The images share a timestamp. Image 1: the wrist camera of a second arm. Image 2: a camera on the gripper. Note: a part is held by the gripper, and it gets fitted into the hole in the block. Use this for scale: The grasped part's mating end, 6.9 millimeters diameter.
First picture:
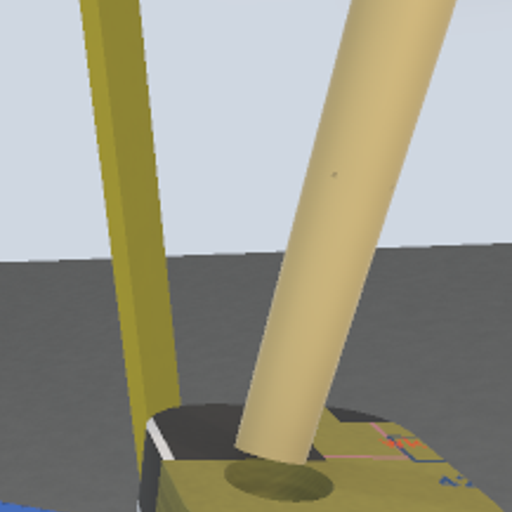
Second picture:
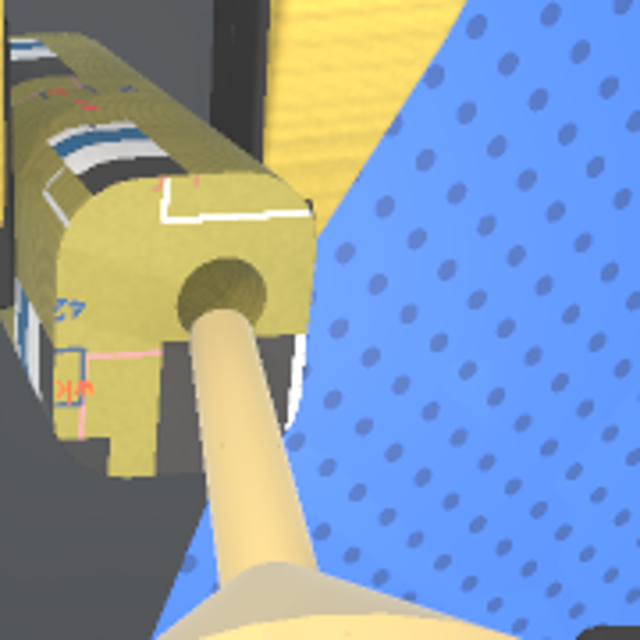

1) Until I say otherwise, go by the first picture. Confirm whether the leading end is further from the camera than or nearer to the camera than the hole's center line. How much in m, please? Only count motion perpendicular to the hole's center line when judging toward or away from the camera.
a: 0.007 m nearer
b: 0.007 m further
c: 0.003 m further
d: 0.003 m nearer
c
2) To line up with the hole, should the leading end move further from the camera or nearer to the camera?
nearer
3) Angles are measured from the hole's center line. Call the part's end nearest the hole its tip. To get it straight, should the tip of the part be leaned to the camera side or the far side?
Lean it 13° to the far side.
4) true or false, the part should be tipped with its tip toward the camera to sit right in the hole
false
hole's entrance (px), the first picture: (278, 479)
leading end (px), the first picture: (269, 454)
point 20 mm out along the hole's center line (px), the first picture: (327, 206)
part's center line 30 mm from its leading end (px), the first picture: (390, 43)
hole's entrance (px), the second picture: (221, 301)
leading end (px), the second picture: (220, 335)
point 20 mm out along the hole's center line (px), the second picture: (300, 386)
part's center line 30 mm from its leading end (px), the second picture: (262, 545)
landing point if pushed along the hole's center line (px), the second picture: (217, 332)
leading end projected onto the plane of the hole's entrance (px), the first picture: (268, 463)
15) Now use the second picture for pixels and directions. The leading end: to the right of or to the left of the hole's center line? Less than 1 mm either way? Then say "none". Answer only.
none
